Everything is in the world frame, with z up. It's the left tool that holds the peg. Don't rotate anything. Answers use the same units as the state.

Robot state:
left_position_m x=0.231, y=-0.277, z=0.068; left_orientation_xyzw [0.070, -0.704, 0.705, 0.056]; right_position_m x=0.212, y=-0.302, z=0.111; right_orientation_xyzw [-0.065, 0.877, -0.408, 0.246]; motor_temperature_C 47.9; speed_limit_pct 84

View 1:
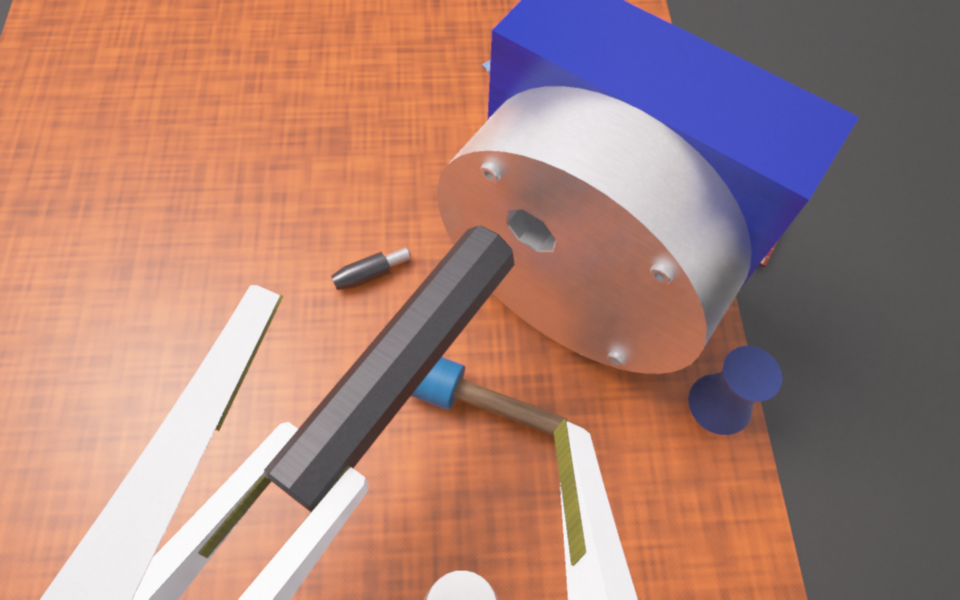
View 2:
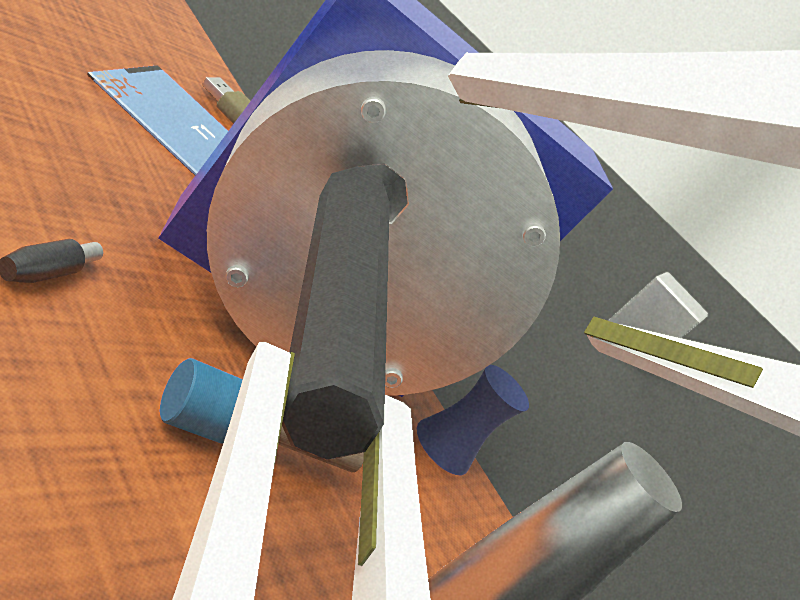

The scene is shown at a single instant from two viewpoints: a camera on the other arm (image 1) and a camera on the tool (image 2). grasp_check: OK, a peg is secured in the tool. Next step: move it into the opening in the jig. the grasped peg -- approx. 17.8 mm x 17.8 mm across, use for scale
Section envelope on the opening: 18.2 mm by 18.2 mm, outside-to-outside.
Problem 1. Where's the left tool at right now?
x=0.231, y=-0.277, z=0.068

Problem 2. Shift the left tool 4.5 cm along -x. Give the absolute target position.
x=0.186, y=-0.277, z=0.068
